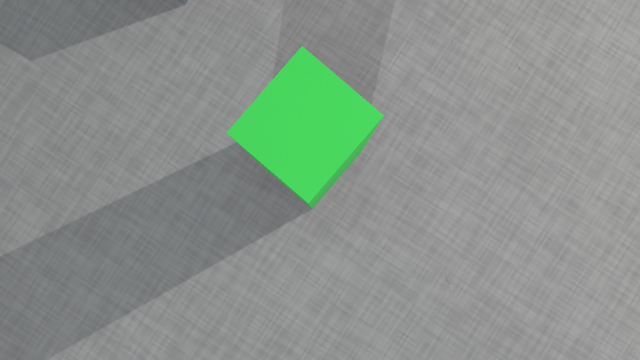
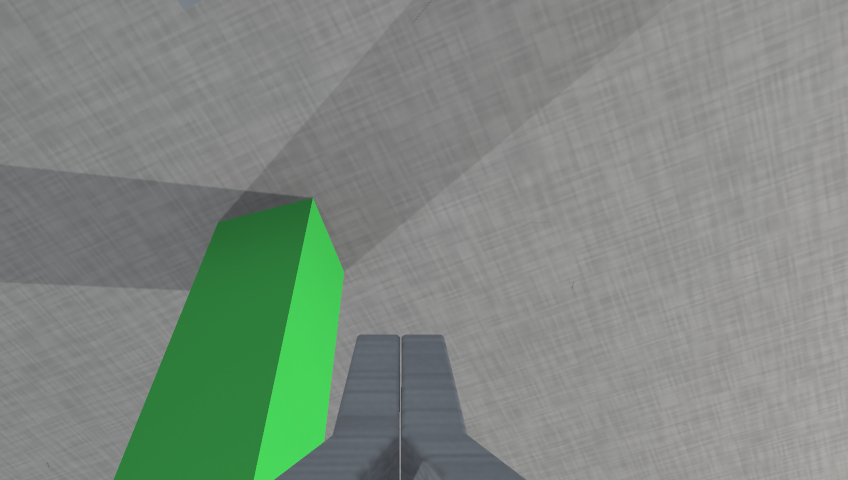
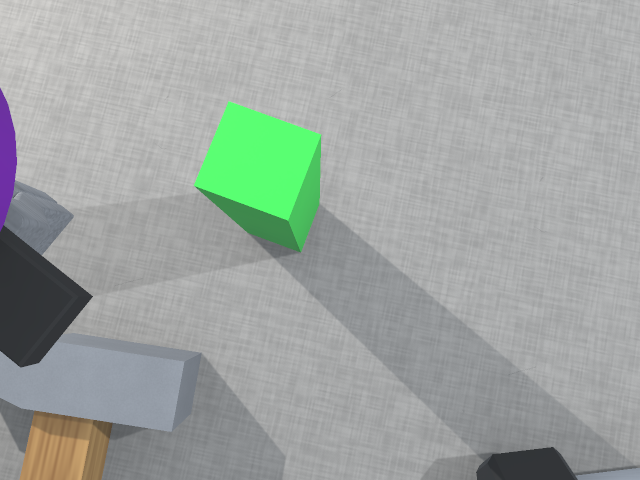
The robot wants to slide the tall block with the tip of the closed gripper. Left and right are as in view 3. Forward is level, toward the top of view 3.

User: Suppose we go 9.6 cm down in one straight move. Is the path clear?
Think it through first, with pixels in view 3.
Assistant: Path of the gripper's tip: [42, 223] to [157, 253]
Height above the table: 11.1 cm to 1.5 cm
Nothing is in the way.
Answer: Yes
